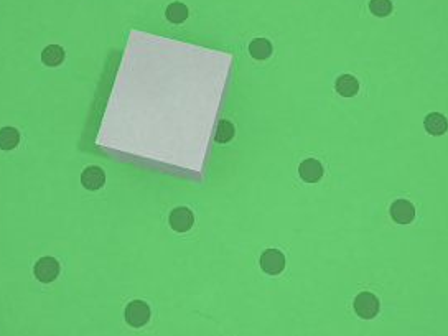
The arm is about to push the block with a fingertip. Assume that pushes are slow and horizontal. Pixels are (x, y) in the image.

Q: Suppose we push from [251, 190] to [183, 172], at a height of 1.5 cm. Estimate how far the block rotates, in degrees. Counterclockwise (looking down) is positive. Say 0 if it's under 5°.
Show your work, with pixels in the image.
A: In the image, it goes mostly left.
The center of mass is at [168, 109].
The push's line passes below the center of mass.
Pushing left, below the center of mass, turns it clockwise.
Answer: -28
